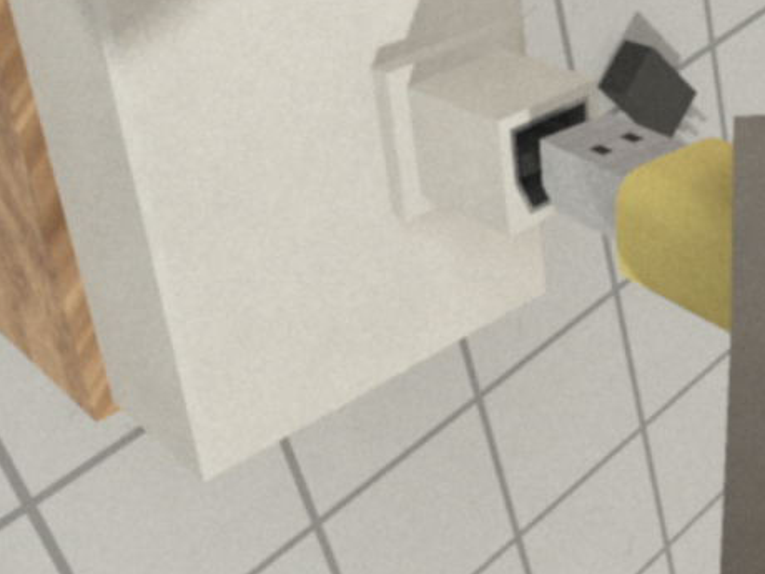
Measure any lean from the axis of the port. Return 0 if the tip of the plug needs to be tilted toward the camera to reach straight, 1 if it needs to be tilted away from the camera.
0
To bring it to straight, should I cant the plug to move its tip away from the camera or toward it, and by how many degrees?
Tip toward the camera, 3°
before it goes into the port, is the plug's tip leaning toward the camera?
no
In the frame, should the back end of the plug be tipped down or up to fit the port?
up
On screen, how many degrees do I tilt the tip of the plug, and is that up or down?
2°, down
